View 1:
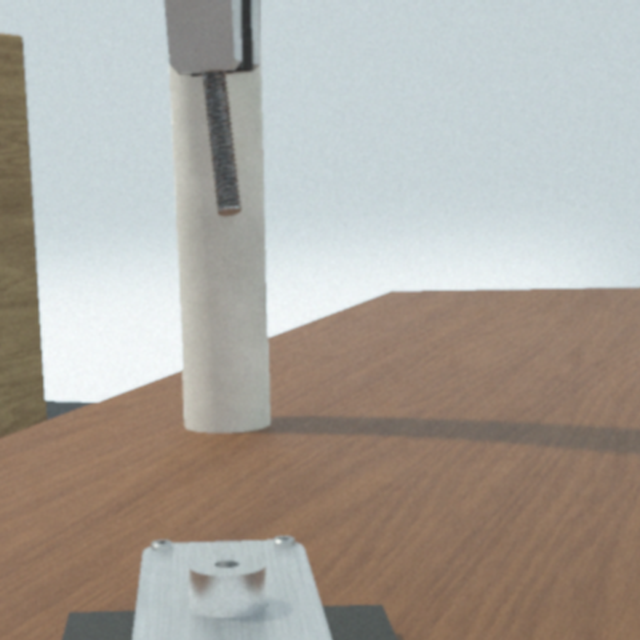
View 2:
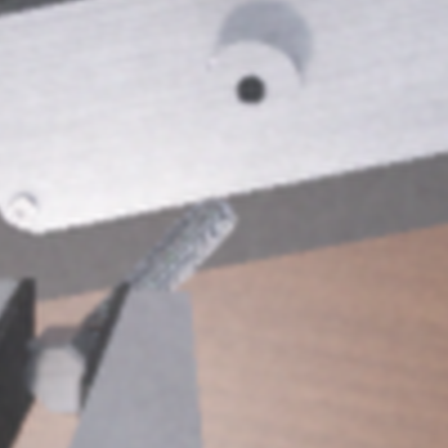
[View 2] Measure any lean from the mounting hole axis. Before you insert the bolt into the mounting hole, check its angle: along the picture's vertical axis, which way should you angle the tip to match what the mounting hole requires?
Down
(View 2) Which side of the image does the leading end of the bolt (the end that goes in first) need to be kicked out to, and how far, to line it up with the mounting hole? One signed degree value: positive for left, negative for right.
19°
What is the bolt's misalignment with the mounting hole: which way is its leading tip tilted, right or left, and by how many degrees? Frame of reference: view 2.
Right, 19 degrees
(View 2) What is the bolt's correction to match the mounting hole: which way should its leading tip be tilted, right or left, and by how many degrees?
Left, 19 degrees
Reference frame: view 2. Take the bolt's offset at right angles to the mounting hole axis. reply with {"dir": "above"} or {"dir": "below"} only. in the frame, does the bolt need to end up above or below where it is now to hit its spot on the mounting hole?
{"dir": "below"}
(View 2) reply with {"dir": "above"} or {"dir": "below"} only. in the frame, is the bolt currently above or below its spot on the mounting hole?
{"dir": "above"}
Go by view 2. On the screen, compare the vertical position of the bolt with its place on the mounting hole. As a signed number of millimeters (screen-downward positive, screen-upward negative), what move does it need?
+3.7 mm
